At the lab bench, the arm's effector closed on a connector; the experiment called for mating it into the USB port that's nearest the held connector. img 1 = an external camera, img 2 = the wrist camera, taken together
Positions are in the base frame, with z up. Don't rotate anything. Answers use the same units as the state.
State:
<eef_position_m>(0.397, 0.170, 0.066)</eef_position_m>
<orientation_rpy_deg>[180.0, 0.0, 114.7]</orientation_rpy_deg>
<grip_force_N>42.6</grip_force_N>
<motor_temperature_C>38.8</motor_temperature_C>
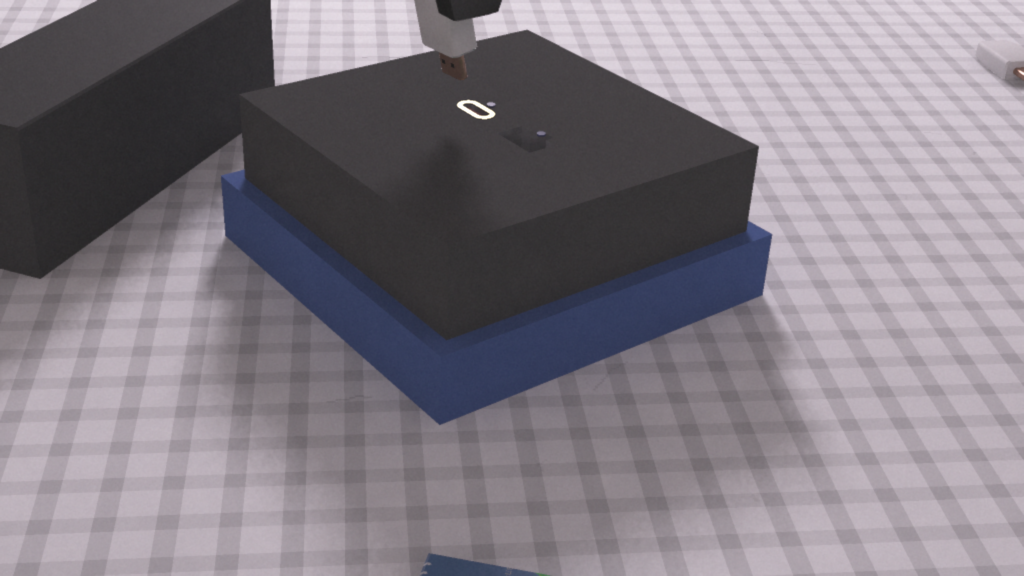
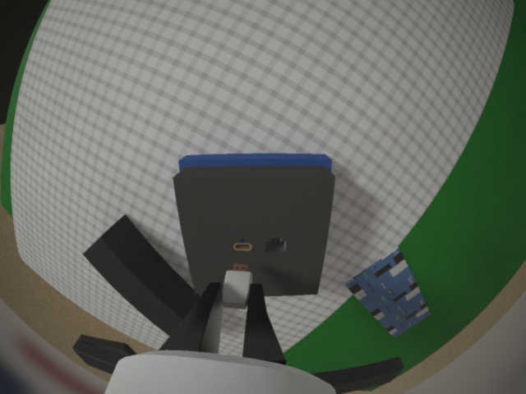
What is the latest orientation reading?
[180.0, 0.0, 114.7]

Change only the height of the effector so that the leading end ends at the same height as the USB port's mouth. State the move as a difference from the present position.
(0.000, 0.000, -0.010)

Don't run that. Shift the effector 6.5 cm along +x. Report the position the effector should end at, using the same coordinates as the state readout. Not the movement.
(0.462, 0.170, 0.066)
